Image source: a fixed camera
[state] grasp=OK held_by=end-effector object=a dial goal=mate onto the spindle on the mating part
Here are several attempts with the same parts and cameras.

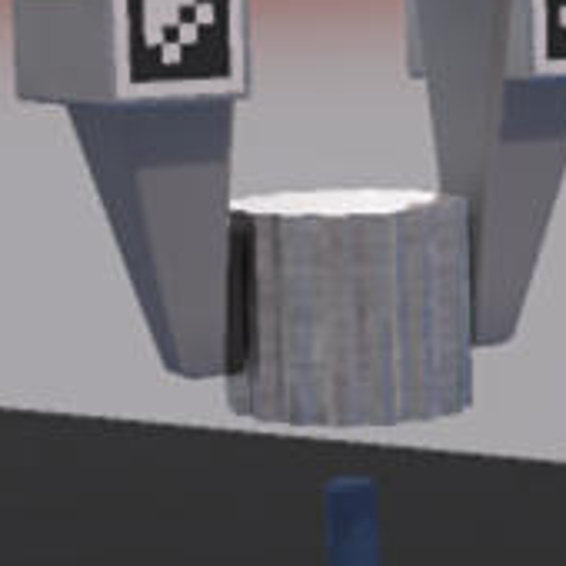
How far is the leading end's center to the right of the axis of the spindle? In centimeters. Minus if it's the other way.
0.00
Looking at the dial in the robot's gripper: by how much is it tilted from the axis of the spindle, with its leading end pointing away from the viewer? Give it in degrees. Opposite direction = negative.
0
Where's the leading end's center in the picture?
(348, 403)
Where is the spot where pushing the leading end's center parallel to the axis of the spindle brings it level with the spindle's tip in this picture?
(351, 481)

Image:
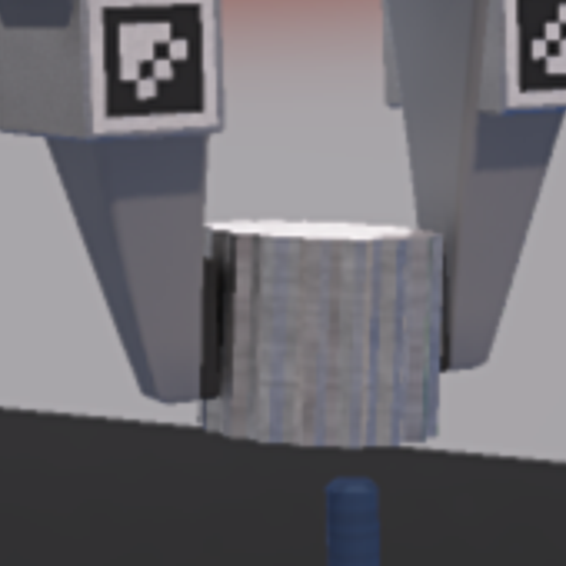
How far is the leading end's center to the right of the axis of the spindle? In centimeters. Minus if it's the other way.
-0.38
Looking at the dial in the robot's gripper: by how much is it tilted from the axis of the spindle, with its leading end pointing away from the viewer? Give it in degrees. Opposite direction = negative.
-3
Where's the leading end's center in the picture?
(316, 427)
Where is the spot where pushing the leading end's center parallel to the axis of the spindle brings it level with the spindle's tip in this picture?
(318, 470)

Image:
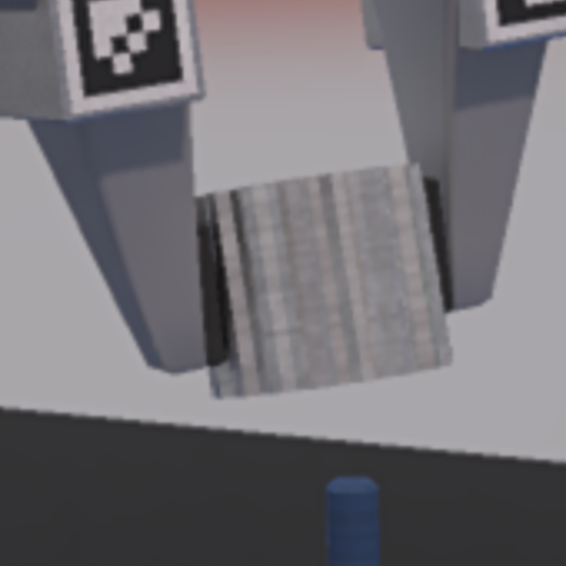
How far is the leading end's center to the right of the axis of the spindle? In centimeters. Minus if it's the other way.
-0.19
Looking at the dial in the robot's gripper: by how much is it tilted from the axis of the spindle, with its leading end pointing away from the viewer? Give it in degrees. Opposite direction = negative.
-7
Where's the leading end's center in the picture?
(332, 380)
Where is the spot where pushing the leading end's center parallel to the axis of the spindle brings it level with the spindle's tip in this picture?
(335, 475)

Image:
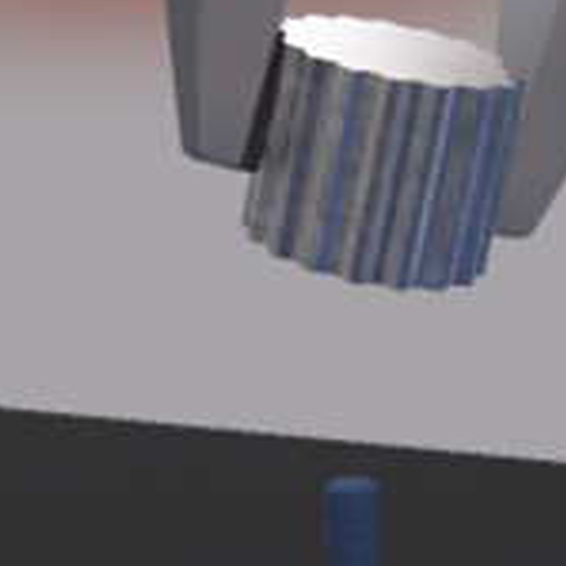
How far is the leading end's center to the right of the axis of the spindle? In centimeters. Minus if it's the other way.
+0.21
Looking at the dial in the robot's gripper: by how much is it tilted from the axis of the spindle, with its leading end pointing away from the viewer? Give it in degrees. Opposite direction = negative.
+11
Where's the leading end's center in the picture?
(362, 246)
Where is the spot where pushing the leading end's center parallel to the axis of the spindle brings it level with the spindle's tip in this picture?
(369, 480)

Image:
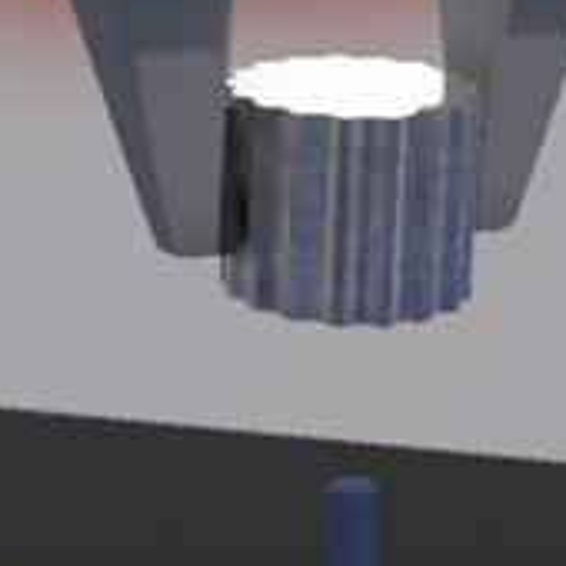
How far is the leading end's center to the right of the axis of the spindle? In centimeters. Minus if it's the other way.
-0.01
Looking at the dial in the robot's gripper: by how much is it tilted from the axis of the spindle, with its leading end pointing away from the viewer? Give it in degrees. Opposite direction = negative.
+11
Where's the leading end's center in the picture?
(344, 286)
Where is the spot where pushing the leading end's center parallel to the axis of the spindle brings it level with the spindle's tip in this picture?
(350, 488)

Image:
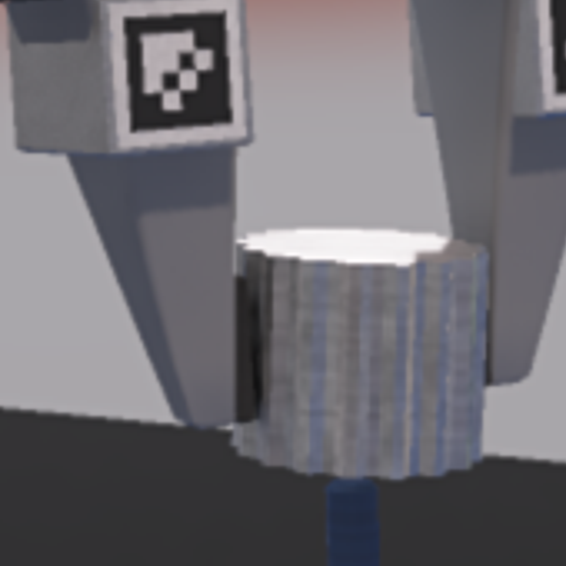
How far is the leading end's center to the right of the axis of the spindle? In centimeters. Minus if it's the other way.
+0.07
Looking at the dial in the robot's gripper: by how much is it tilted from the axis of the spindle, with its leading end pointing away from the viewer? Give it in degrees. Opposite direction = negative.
+1
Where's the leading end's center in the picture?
(356, 449)
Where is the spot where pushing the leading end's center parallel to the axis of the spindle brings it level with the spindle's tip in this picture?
(357, 486)

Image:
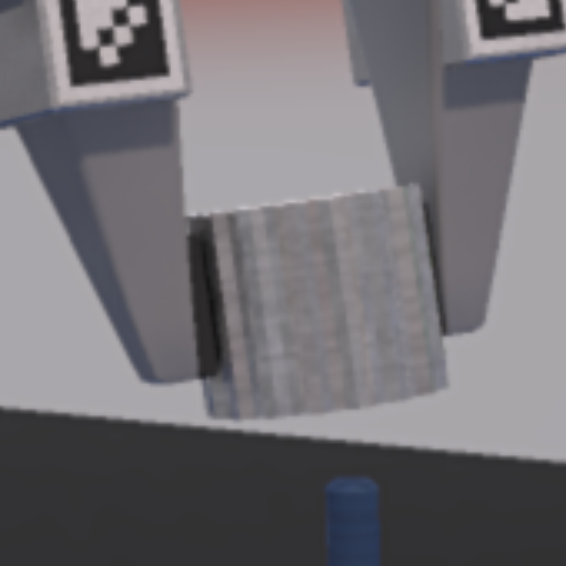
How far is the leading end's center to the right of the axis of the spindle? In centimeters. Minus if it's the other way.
-0.25
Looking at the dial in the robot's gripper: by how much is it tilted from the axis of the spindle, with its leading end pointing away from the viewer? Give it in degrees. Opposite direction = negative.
-5
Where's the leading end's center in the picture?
(327, 400)
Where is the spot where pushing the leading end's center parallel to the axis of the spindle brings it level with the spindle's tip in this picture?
(329, 478)

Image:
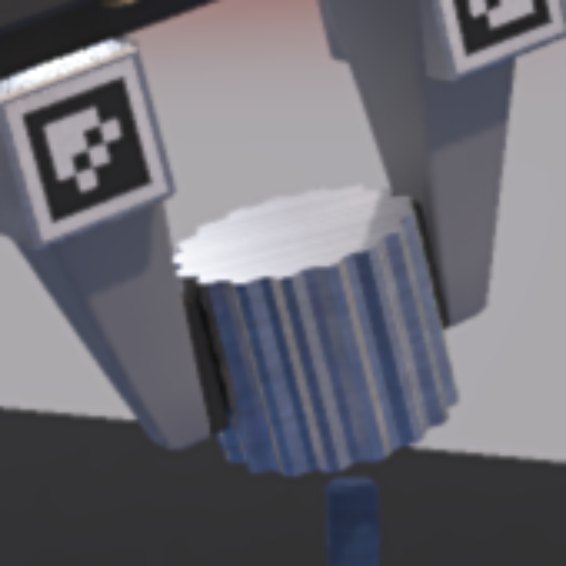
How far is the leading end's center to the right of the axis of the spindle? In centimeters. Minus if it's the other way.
-0.12
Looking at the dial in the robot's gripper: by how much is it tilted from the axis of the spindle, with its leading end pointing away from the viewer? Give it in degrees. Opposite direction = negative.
+13
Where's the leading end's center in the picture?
(338, 418)
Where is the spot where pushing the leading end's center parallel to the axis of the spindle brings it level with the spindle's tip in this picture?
(340, 478)
